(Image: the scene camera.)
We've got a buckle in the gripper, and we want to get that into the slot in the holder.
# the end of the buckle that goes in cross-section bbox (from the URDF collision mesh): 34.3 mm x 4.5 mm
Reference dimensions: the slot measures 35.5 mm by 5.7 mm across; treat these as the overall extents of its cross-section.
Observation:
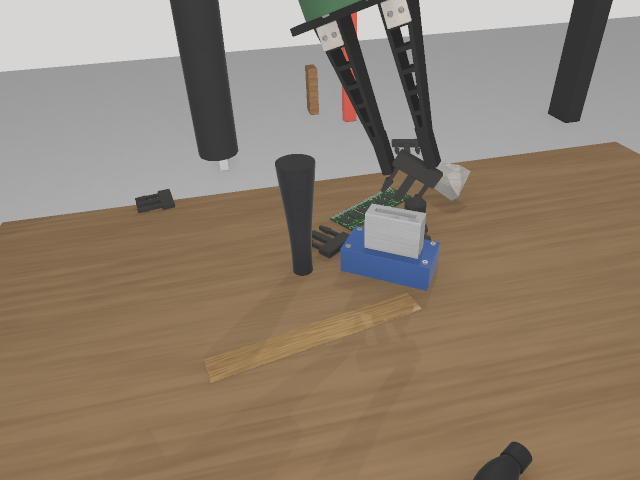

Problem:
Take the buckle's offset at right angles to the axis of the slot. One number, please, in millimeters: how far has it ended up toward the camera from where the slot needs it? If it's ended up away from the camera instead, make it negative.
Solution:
-4 mm
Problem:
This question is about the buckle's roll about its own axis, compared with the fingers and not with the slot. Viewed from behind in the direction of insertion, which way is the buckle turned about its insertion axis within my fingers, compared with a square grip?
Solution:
Anticlockwise
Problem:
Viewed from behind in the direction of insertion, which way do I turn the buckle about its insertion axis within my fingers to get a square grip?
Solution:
Clockwise
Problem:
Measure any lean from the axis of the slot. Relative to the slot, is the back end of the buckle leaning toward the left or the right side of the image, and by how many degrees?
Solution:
Toward the right side, 26 degrees
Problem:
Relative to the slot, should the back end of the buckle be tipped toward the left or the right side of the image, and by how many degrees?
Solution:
Toward the left side, 26 degrees
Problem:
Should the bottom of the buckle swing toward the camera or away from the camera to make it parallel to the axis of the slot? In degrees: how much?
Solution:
7 deg toward
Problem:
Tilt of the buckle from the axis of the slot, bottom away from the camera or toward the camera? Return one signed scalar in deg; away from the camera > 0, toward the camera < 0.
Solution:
7
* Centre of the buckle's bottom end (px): (397, 198)
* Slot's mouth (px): (395, 213)
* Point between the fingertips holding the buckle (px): (411, 168)
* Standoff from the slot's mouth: 12 mm
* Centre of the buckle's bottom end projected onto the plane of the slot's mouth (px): (396, 210)
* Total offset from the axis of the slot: 4 mm
